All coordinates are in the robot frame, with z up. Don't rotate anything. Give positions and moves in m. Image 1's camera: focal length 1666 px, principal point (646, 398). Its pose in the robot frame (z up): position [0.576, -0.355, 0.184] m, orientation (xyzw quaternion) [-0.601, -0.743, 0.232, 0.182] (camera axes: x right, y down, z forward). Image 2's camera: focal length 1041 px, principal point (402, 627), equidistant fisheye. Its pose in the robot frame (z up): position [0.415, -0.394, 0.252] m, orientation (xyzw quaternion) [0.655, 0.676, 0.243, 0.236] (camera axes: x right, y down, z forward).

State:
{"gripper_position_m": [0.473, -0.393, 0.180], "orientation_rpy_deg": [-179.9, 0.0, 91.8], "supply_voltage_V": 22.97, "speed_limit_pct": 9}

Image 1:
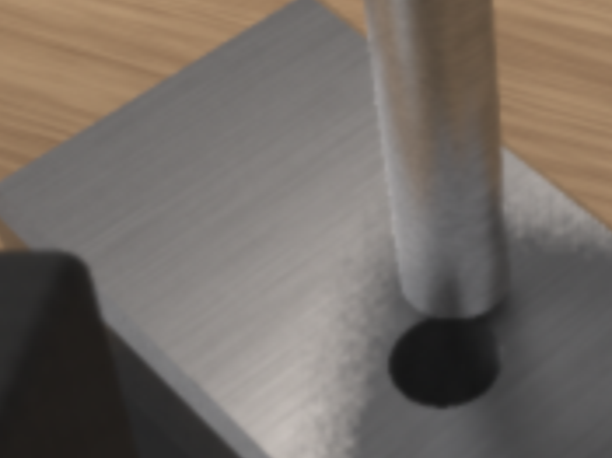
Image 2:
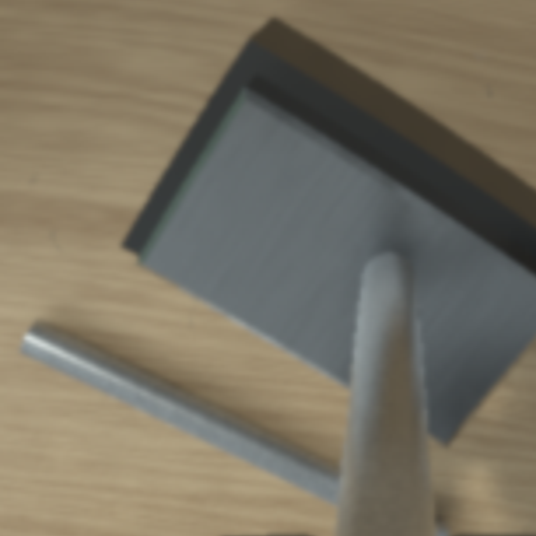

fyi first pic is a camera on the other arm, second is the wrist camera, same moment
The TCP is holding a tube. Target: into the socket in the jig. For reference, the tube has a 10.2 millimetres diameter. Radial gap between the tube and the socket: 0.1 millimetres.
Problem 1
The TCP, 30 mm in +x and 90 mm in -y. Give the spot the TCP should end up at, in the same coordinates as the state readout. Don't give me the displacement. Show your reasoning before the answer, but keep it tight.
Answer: Now at [0.473, -0.393, 0.180]
Move by [0.030, -0.090, 0.000]
x: 0.473 + 0.030 = 0.503
y: -0.393 - 0.090 = -0.483
z: 0.180 + 0.000 = 0.180
=> [0.503, -0.483, 0.180]

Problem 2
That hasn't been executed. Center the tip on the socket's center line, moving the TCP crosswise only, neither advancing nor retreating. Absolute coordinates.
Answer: [0.482, -0.392, 0.180]
